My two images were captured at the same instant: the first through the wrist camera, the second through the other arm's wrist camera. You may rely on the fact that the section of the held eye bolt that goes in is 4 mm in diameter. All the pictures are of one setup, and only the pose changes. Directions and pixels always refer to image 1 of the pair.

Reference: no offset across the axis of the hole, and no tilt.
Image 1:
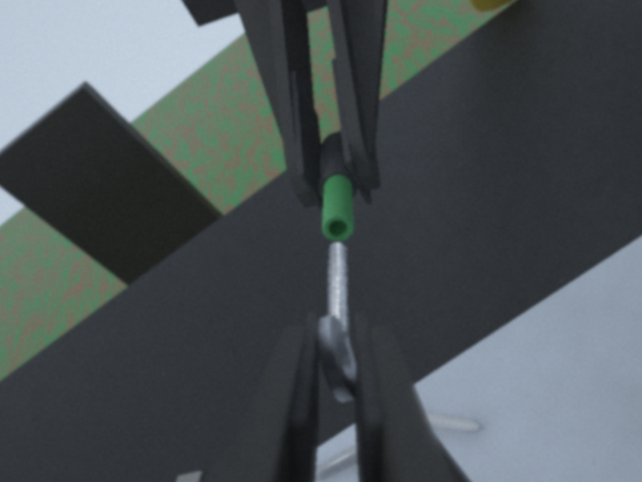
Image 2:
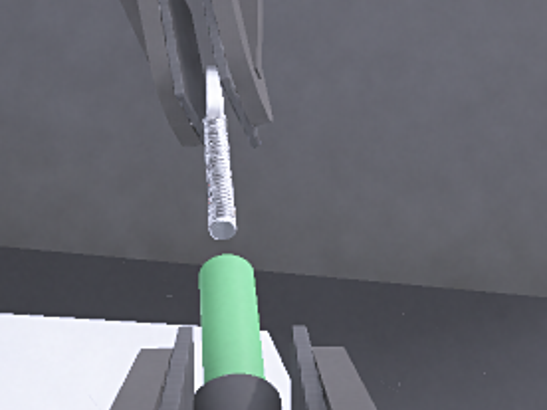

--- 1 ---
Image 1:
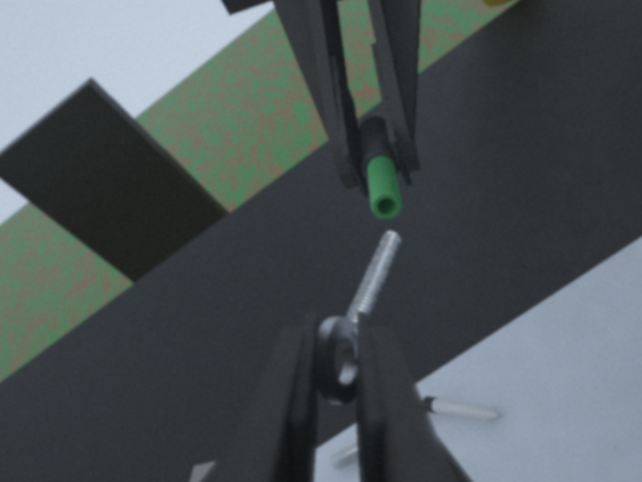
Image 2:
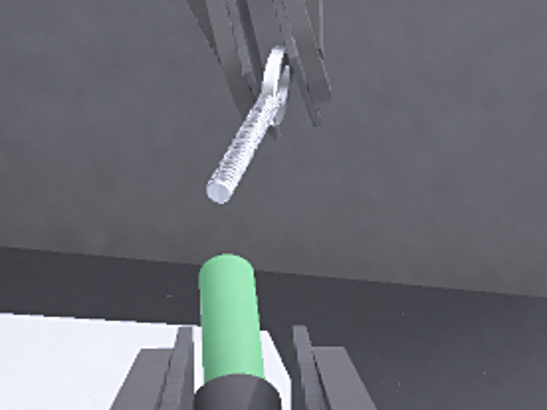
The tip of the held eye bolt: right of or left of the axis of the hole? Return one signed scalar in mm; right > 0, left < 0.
0
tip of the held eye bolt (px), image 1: [392, 238]

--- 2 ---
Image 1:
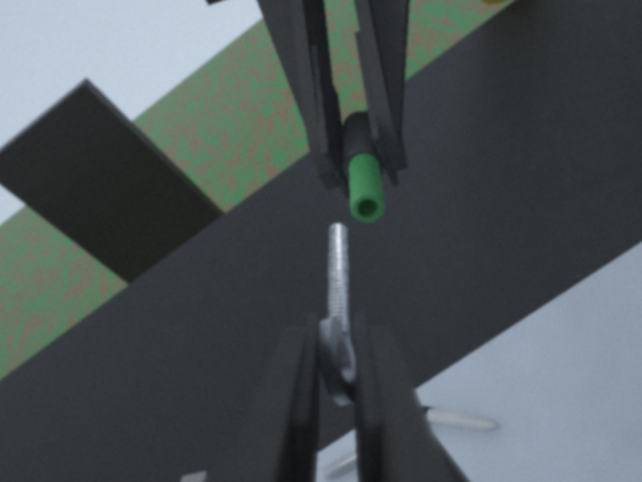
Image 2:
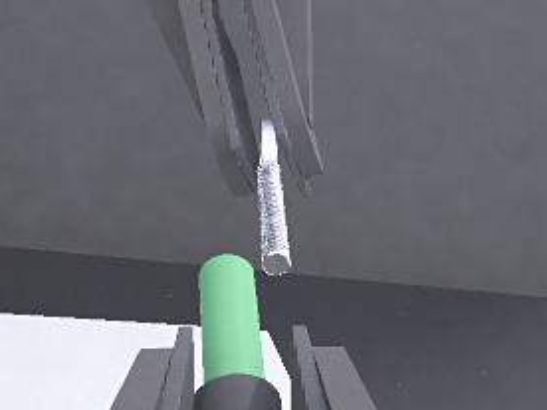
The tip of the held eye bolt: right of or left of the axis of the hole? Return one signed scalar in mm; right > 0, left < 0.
-6
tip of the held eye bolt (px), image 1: [338, 230]
